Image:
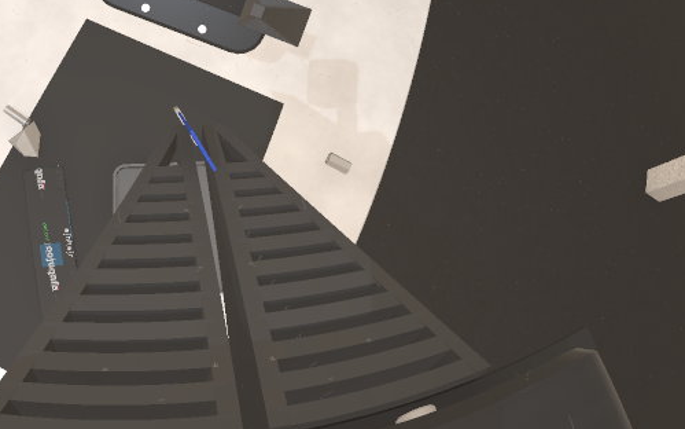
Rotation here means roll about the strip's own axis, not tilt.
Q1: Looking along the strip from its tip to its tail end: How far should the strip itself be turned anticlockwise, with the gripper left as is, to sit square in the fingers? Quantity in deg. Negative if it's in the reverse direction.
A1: 30

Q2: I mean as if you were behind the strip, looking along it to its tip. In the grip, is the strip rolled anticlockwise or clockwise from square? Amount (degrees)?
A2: 30° anticlockwise
